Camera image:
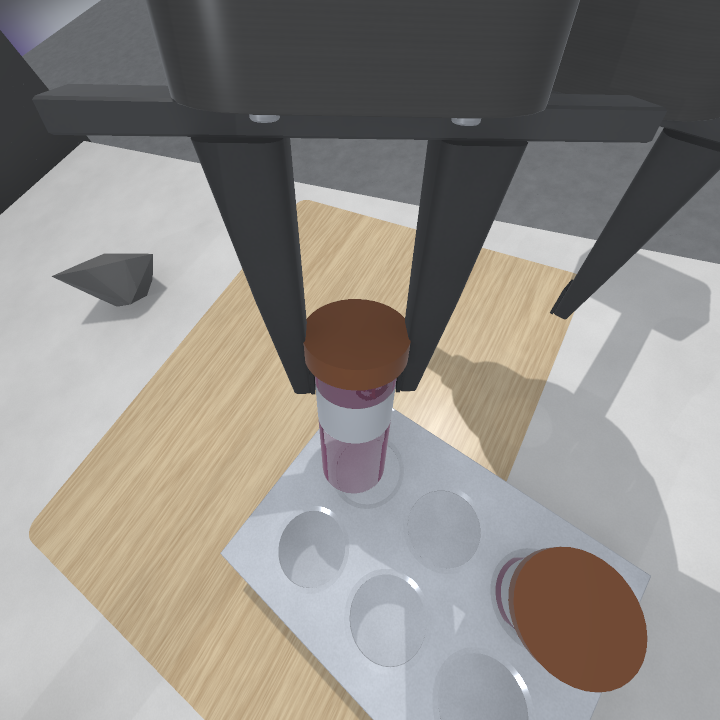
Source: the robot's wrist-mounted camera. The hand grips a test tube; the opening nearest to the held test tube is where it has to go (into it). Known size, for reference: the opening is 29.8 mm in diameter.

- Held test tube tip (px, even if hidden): [353, 465]
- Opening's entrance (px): [366, 469]
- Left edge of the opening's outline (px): [335, 470]
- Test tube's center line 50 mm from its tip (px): [355, 391]
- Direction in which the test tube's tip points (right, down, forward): [-0.02, 0.71, 0.70]

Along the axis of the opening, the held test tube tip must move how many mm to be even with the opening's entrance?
Unclear when looking along the axis: about 0 to 19 mm. A look from the side would settle it.
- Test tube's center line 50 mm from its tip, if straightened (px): [326, 432]
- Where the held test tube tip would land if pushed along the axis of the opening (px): [356, 468]

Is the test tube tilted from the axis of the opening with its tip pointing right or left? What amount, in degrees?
Left, 10°

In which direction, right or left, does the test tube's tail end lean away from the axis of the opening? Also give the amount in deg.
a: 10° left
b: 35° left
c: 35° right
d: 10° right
d

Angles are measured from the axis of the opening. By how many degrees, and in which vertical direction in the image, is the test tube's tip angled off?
18° down

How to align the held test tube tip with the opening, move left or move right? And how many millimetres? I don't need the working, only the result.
Right, 5.0 mm

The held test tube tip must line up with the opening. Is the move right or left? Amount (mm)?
Right, 5.0 mm

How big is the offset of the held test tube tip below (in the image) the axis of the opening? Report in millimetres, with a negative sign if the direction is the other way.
-0.6
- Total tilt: 21°
